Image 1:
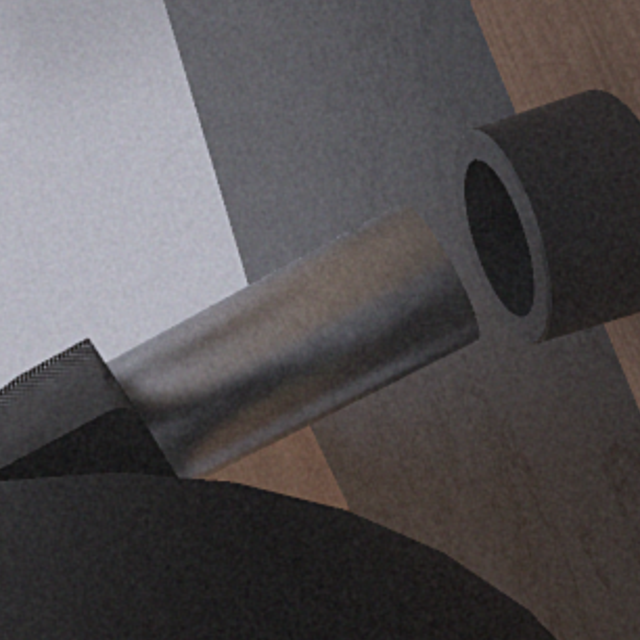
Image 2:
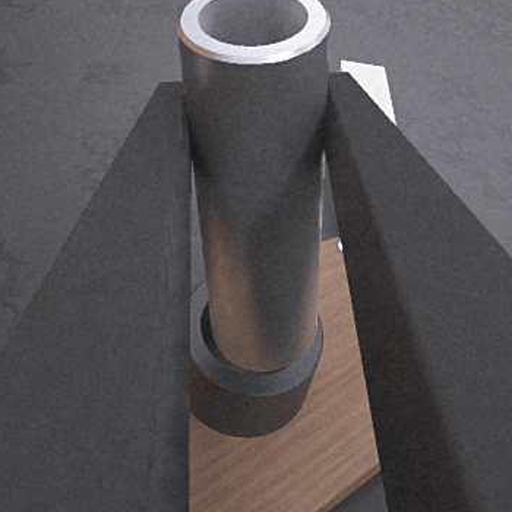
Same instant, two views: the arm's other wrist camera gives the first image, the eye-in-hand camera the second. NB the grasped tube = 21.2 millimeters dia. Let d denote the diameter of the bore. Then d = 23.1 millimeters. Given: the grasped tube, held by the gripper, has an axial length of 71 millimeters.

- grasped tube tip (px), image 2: (264, 321)
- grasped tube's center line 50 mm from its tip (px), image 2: (257, 132)
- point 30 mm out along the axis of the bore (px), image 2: (277, 230)
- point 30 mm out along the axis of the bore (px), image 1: (289, 305)
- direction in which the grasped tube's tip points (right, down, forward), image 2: [0.02, 0.81, 0.59]
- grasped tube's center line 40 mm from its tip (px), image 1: (177, 408)
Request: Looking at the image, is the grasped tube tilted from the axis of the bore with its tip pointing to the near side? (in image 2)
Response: no
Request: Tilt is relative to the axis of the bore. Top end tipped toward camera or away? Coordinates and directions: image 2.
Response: toward
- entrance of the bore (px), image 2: (253, 325)
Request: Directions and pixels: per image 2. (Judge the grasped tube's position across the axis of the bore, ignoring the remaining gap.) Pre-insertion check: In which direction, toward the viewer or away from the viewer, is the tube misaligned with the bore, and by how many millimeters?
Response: Toward the viewer, 5.9 mm
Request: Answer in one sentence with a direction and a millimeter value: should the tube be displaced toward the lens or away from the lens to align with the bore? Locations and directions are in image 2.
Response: It should be displaced 5.9 mm away from the lens.
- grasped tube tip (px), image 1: (437, 271)
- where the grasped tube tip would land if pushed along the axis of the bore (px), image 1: (514, 247)
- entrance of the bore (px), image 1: (497, 239)
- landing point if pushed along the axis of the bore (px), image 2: (256, 351)
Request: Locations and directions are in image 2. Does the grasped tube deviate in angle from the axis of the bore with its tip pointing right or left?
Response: right
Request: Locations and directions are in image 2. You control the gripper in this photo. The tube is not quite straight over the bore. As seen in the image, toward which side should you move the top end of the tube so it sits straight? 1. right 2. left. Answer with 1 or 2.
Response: 1
